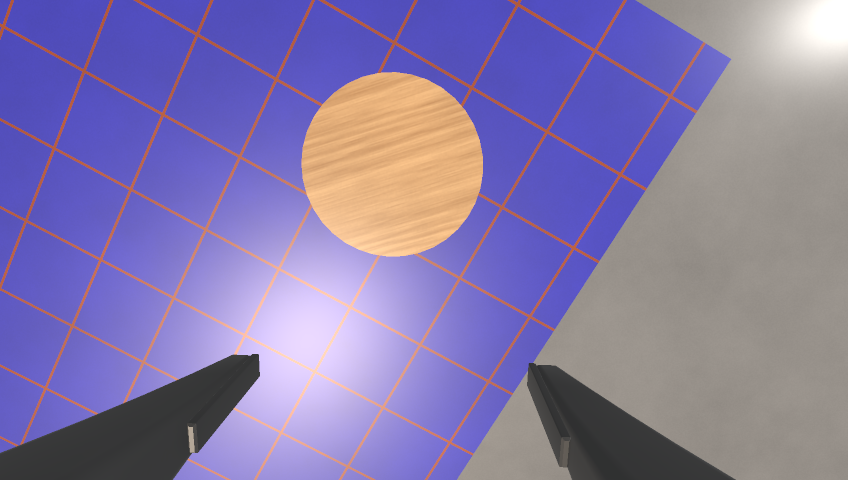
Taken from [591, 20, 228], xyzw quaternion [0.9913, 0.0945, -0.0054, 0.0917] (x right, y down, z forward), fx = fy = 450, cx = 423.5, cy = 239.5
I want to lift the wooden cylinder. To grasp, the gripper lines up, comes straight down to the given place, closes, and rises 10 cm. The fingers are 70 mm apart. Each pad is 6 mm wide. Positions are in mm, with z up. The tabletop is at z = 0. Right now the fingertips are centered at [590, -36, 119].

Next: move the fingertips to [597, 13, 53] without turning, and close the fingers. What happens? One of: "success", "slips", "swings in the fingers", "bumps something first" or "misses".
bumps something first

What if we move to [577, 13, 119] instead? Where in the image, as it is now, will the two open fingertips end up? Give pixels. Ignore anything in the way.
[230, 170] and [519, 177]
